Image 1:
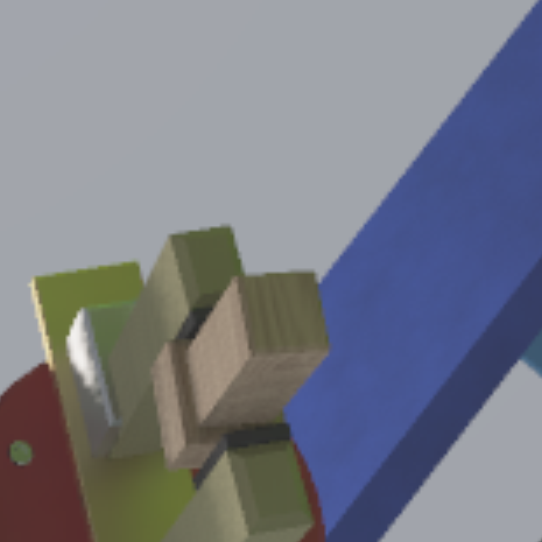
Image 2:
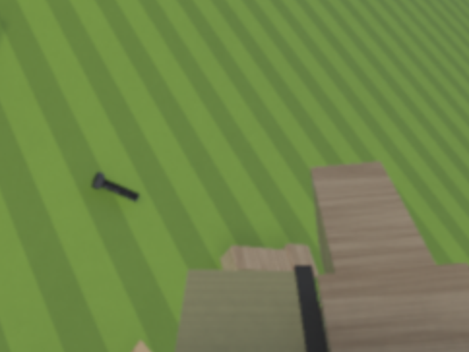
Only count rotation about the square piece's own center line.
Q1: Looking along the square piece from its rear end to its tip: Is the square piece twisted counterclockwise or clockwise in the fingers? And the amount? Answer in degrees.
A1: counterclockwise, 5°
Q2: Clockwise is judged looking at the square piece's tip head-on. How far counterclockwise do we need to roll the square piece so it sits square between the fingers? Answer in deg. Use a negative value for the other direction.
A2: 5
